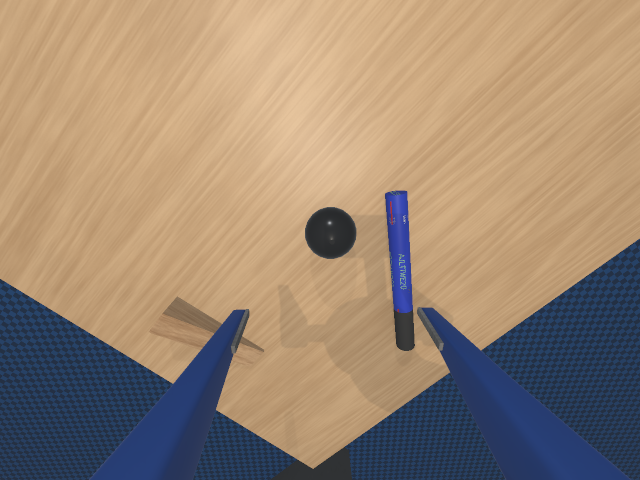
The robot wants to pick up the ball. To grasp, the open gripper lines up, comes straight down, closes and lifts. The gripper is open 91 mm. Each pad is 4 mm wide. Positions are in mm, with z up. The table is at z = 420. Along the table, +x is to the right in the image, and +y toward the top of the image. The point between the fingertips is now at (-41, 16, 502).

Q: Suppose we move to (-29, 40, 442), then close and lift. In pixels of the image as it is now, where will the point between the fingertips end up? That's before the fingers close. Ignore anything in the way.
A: (345, 233)

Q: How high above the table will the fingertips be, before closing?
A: 22 mm

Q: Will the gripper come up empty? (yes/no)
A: no

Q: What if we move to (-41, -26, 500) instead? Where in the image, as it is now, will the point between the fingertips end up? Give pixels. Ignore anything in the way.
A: (332, 367)

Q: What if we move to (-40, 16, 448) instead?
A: (330, 267)

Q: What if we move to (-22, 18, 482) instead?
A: (362, 288)

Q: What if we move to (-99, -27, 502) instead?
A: (234, 374)

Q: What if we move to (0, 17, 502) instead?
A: (408, 309)

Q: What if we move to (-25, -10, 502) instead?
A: (361, 350)

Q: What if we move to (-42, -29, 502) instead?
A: (331, 375)
